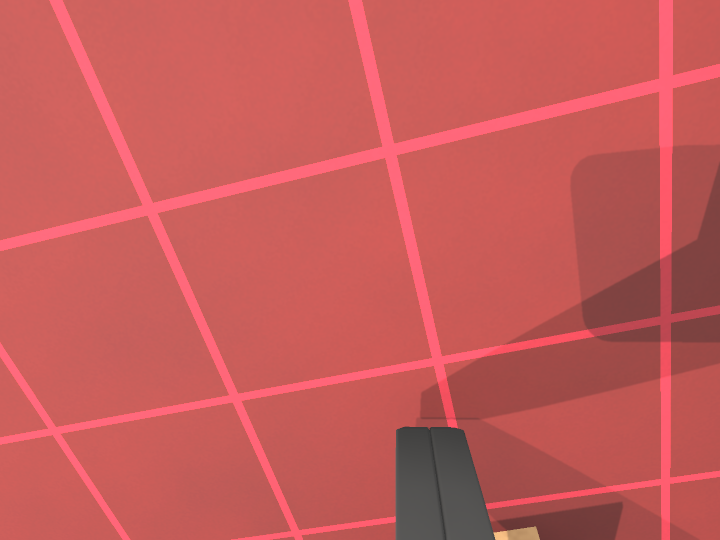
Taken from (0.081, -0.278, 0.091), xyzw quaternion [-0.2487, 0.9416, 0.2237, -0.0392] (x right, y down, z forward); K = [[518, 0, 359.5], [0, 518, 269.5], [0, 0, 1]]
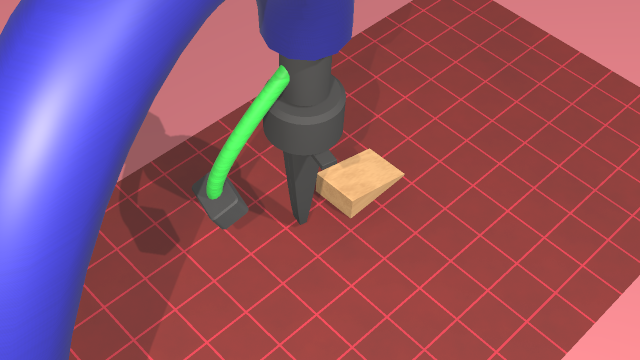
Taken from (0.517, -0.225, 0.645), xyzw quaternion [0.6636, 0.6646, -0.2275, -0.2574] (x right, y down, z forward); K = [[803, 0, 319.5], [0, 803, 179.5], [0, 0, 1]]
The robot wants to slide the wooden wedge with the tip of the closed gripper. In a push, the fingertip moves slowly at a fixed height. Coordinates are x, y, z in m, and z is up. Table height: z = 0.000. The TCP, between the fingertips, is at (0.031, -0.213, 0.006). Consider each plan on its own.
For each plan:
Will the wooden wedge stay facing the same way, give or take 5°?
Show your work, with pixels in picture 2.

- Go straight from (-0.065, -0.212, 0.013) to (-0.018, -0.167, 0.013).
Center of mass: (353, 182)
Path: (301, 144) to (344, 178)
Looking along the push, its line passes 0.006 m right of the center of mass.
Pushing on the right turns it counterclockwise.
Answer: No.

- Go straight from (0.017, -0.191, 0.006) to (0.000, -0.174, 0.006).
Center of mass: (353, 182)
Path: (321, 209) to (337, 196)
Looking along the push, its line passes 0.001 m left of the center of mass.
That leaves almost no lever to turn it.
Answer: Yes.
